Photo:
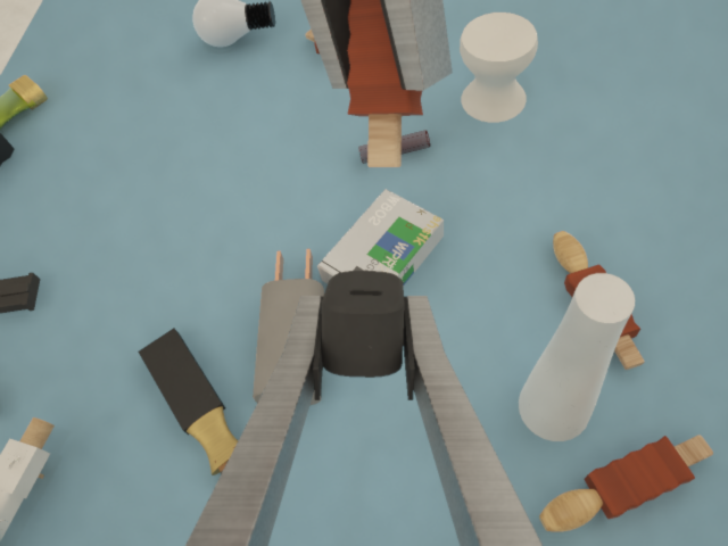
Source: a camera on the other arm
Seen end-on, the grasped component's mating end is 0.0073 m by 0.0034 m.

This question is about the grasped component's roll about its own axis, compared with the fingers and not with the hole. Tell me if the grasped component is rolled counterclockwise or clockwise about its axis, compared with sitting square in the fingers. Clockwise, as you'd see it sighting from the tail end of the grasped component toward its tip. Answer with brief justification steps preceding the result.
Across its tip, its midline runs from (369, 166) to (399, 167)
Square in the fingers, that would run from (373, 166) to (395, 167)
So it's rolled about 22° counterclockwise
So: counterclockwise

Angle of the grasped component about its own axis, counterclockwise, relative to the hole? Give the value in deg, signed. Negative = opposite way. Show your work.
Across its tip, its midline runs from (369, 166) to (399, 167)
Matched to the hole, that would run from (367, 166) to (400, 167)
So it's rolled about 23° clockwise
So: -23

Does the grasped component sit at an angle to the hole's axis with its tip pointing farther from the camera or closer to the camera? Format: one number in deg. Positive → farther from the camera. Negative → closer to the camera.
-6

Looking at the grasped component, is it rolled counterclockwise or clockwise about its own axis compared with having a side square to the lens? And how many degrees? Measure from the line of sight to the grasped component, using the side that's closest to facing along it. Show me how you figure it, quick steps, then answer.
Across its tip, its midline runs from (369, 166) to (399, 167)
Square to the camera, that would run from (367, 166) to (400, 167)
So it's rolled about 24° clockwise
So: clockwise, 24 degrees

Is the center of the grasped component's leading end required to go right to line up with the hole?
no

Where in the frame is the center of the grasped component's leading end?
(384, 167)

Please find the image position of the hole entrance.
(365, 292)

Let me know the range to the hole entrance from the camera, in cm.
14.5 cm

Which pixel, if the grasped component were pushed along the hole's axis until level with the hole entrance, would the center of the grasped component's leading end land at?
(381, 290)

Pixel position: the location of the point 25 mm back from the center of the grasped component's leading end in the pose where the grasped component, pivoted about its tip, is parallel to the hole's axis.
(386, 49)
